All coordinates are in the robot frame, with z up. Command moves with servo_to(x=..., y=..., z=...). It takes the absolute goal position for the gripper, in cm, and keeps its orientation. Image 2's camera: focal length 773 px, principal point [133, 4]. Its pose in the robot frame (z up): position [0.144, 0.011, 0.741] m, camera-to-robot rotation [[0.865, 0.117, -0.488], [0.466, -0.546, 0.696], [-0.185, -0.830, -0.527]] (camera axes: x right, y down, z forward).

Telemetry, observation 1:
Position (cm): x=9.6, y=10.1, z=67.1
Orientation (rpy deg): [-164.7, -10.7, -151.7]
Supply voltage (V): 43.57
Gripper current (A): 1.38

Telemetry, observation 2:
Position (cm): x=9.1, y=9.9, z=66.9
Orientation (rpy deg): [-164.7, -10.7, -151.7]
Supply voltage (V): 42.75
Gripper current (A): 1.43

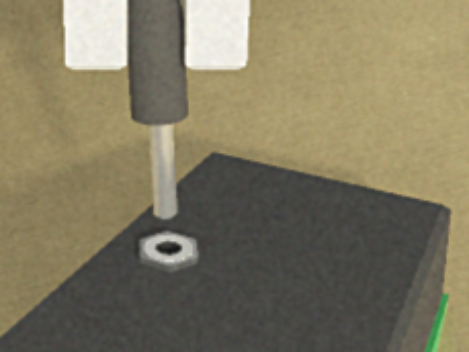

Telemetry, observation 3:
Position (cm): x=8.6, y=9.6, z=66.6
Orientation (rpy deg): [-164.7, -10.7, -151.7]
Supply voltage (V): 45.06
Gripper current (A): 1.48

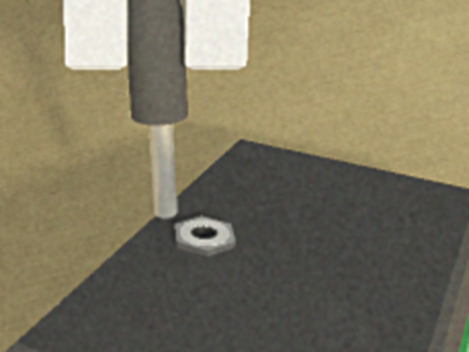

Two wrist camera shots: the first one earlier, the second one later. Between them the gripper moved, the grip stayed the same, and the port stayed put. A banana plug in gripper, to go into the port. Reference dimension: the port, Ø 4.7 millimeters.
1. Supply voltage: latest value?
45.06 V
